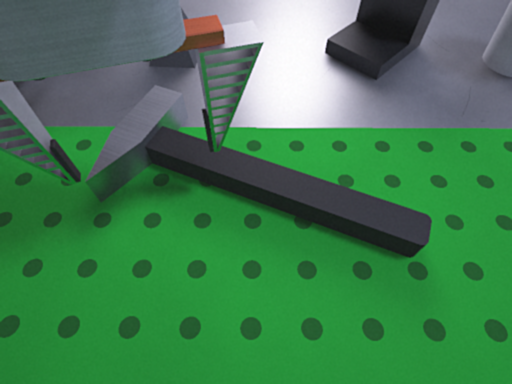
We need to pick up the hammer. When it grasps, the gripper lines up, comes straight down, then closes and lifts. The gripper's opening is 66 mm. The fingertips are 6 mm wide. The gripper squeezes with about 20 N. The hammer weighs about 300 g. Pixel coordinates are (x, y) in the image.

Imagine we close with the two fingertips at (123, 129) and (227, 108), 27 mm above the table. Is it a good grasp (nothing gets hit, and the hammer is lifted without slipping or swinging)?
No.
